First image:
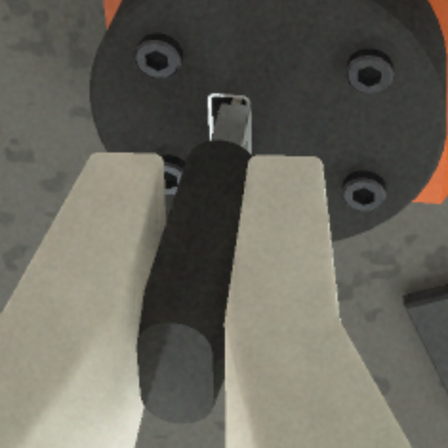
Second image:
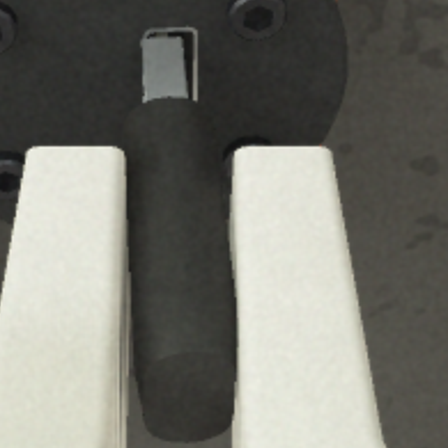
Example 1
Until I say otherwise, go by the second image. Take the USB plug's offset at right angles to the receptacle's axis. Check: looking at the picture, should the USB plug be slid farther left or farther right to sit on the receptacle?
Farther right
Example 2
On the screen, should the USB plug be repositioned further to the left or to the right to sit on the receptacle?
It should be repositioned further to the right.
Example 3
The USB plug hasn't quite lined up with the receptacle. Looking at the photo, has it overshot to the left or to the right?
It has overshot to the left.
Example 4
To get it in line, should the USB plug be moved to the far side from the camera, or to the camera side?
To the far side from the camera, 0.7 mm.
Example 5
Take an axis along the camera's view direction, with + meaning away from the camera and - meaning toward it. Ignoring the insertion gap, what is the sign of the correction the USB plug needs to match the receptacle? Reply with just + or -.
+
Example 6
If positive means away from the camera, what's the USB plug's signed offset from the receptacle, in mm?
-0.7 mm
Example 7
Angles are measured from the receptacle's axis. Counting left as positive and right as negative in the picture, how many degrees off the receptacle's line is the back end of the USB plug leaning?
2°
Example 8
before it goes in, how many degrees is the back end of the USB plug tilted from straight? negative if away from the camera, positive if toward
-5°
